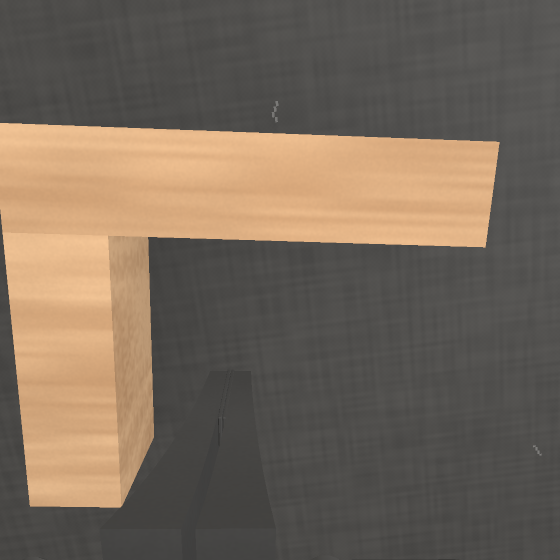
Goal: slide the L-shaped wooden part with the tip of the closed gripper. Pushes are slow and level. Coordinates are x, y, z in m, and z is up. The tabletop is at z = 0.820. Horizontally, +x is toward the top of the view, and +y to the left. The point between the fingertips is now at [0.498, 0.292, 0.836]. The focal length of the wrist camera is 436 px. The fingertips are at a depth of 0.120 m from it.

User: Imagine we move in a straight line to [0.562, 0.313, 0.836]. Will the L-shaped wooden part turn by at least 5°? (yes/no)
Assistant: no

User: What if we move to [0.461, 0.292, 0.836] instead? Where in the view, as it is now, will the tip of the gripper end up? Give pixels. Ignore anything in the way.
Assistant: [232, 508]
